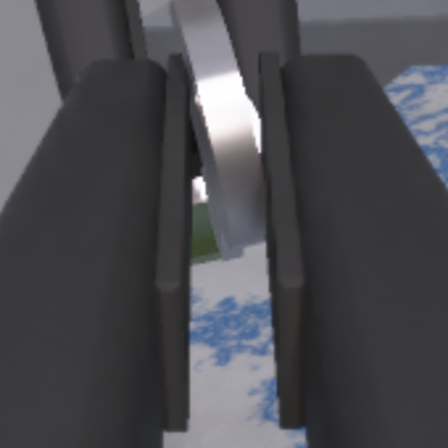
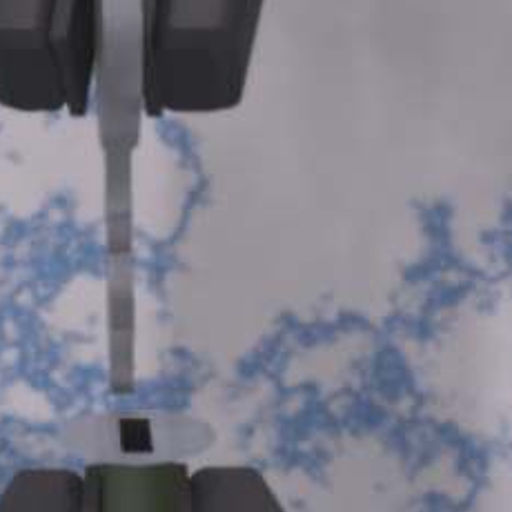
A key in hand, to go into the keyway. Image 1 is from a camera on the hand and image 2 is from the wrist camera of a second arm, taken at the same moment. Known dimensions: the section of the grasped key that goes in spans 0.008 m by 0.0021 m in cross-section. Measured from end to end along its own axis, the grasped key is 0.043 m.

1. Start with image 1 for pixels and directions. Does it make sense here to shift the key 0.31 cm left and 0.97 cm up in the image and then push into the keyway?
No. Tilt the key's tail end 3 degrees down in the image, pivoting on its tip. Roll it 2 degrees clockwise, as seen from its tail end. Then make that move, and slide it straight in.
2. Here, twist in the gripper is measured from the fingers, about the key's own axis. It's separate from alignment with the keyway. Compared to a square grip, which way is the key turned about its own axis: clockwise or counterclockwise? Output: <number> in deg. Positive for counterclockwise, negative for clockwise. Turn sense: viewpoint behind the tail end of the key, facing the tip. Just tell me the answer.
+13
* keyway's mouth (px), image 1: (193, 137)
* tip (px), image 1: (223, 228)
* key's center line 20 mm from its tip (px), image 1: (221, 170)
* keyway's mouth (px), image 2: (135, 435)
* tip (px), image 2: (121, 389)
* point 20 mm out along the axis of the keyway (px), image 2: (132, 208)
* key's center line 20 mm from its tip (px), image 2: (118, 182)
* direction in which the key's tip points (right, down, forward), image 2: [0.01, 0.94, 0.35]
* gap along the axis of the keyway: 0.10 cm
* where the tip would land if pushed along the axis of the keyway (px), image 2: (121, 399)
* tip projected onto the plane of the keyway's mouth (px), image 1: (223, 230)
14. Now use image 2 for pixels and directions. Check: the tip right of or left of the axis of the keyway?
left
